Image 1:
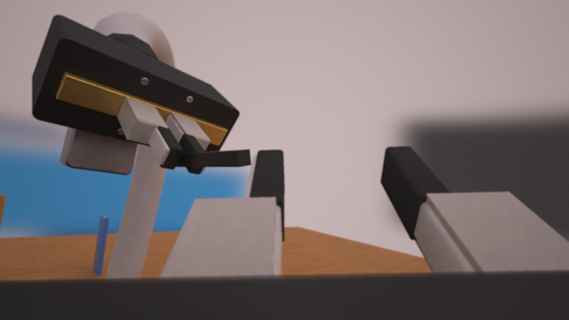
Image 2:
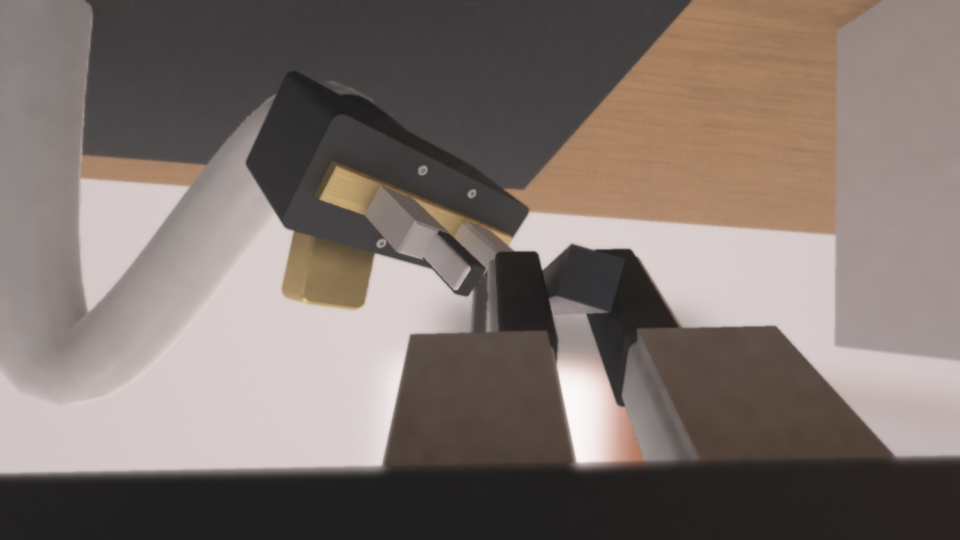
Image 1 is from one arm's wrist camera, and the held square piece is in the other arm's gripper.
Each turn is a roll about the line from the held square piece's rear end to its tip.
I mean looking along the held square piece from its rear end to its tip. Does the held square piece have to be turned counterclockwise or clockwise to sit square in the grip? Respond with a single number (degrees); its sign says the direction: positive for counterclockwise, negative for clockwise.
18.4
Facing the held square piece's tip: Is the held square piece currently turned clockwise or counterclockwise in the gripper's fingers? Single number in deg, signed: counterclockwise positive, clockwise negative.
18.4
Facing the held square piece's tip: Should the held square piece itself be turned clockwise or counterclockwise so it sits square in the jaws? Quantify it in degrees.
18.4 degrees clockwise
